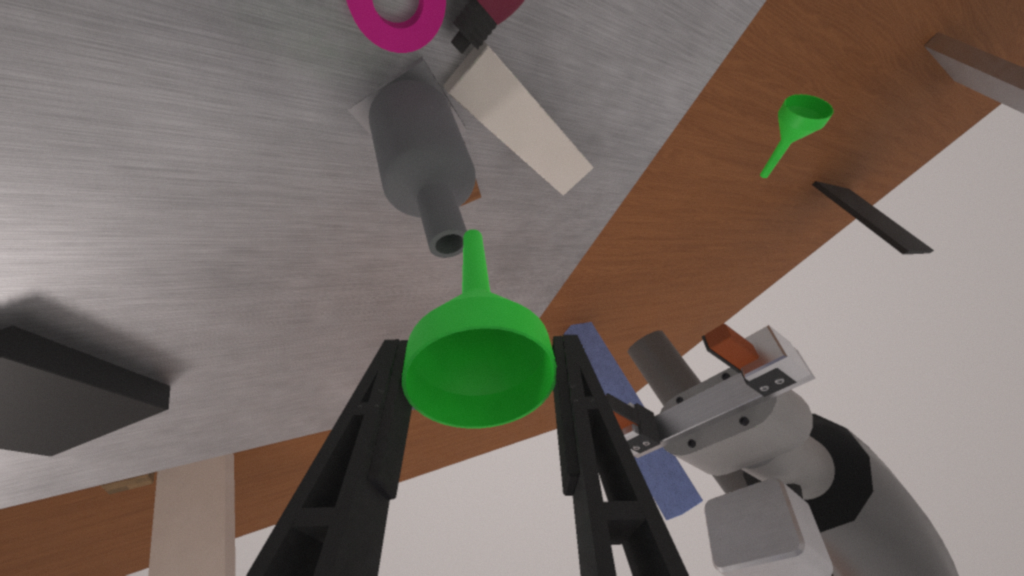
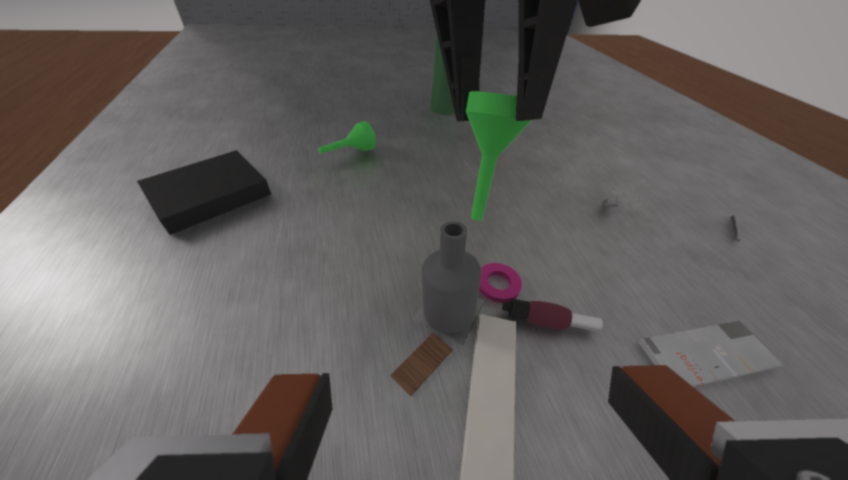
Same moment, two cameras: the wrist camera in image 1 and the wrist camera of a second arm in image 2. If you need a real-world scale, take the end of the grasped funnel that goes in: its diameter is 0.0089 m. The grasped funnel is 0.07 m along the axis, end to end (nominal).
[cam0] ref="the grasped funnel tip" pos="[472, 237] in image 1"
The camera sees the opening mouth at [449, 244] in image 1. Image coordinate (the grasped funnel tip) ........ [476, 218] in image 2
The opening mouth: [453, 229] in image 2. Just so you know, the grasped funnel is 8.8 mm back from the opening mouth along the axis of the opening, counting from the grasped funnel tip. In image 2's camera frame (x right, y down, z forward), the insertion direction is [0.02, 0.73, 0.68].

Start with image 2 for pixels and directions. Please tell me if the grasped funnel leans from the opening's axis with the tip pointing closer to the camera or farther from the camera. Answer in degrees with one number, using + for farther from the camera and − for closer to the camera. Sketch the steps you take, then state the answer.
If it were straight, the grasped funnel would be seen about 51° from end-on
It's seen about 75° from end-on
Its rear end leans 75 - 51 = 24° farther from the camera, so its tip points closer to the camera
=> -24
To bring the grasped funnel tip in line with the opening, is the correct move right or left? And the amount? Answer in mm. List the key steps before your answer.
Tip at [476, 218], opening at [453, 229]
Gap along the axis ≈ 8.8 mm
Pushed straight in, it lands at [475, 229]
Its miss has a component of 21.5 px right
Scale that way ≈ 1.56 px/mm
Offset = 21.5 / 1.56 = 13.8 mm
=> 13.8 mm left
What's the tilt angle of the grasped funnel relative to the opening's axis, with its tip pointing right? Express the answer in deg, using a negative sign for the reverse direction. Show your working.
Tip at [476, 218]
50 mm back along its center line: [493, 135]
If it were straight, that would be at [485, 144]
The difference has a component of 9.6 px right
At about 1.85 px/mm, that's 9.6 / 1.85 = 5.2 mm
Its rear end leans asin(5.2 / 50) = 6° that way, so its tip points left
=> -6
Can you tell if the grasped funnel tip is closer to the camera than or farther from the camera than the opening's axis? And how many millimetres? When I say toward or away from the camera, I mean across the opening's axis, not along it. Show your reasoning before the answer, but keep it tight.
Image 2: tip at [476, 218], opening at [453, 229]
Image 1: tip at [472, 237], opening at [449, 244]
Let g be the gap along the axis, d the offset away from image 2's camera, and s the offset to the right in image 2
s ≈ 13.8 mm
In image 2 it looks 7.8 mm out along the axis: 0.75 g + 0.66 d - 0.03 s = 7.8
In image 1 it looks 0.0 mm out along the axis: 0.77 g - 0.5 d - 0.4 s = 0.0
Solving: g = 8.8 mm, d = 2.5 mm
=> 2.5 mm farther
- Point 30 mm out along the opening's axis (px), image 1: [468, 303]
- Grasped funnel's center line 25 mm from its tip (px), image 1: [475, 274]
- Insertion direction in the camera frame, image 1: [-0.31, -0.80, 0.51]
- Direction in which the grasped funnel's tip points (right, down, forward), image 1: [-0.11, -0.59, 0.80]
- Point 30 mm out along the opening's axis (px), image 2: [455, 191]
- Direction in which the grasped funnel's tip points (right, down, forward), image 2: [-0.14, 0.92, 0.36]
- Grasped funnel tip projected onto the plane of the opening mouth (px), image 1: [467, 221]
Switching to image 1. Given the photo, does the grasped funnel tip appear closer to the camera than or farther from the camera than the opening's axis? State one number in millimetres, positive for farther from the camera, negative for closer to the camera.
-10.3
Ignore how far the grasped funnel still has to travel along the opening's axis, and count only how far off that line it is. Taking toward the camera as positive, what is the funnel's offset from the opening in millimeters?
10.3 mm
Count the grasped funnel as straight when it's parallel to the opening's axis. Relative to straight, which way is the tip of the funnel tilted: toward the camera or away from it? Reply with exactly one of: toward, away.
away
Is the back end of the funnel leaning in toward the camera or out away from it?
toward
